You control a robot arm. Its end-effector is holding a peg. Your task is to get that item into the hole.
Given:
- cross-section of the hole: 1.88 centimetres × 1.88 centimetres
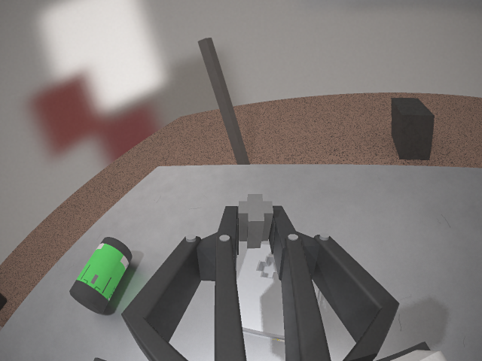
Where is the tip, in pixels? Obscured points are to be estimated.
(253, 235)

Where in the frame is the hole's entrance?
(269, 266)

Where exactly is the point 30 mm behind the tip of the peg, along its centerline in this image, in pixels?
(255, 208)

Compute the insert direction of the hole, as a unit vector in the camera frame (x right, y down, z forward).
[0.31, 0.75, 0.59]

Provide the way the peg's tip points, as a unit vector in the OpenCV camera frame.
[0.00, 0.70, 0.71]

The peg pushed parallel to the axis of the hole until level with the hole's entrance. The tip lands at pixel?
(268, 268)

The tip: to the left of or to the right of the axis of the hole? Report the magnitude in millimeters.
left, 1 mm

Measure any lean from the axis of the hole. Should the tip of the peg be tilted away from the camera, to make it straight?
No

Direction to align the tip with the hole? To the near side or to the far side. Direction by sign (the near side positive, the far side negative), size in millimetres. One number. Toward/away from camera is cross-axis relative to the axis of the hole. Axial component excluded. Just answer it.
-1

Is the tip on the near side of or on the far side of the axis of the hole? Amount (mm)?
near side, 1 mm

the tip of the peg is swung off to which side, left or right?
left

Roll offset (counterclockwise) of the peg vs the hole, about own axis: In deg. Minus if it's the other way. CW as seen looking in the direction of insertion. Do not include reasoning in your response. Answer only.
18

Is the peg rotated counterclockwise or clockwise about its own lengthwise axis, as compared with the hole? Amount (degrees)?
counterclockwise, 18°

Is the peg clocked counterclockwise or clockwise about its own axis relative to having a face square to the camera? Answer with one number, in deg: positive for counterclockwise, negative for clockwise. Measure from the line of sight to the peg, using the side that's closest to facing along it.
6
